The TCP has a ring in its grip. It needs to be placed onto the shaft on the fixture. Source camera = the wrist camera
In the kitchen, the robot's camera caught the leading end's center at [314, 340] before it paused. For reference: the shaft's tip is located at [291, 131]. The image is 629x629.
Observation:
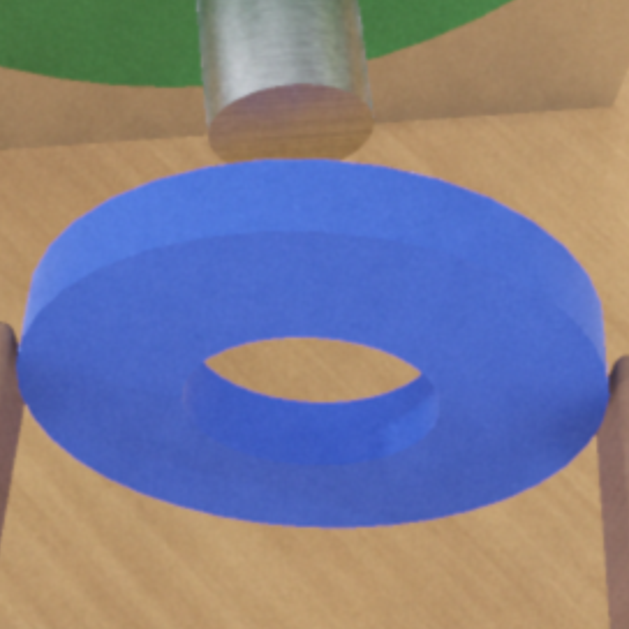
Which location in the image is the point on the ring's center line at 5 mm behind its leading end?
[311, 384]
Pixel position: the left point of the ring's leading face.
[36, 338]
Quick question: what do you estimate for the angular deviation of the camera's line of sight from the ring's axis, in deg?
58
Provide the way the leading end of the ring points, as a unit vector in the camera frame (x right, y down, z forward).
[0.05, -0.85, 0.52]
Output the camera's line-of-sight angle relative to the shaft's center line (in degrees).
58
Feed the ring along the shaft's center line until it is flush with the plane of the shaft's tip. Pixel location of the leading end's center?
[292, 142]
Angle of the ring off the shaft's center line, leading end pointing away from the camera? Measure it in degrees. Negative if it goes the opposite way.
+9
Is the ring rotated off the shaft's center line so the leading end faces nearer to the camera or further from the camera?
further
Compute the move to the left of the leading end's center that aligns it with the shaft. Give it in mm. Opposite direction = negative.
0.0
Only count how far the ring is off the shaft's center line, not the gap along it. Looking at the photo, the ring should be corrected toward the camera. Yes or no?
Yes
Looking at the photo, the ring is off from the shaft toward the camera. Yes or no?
No
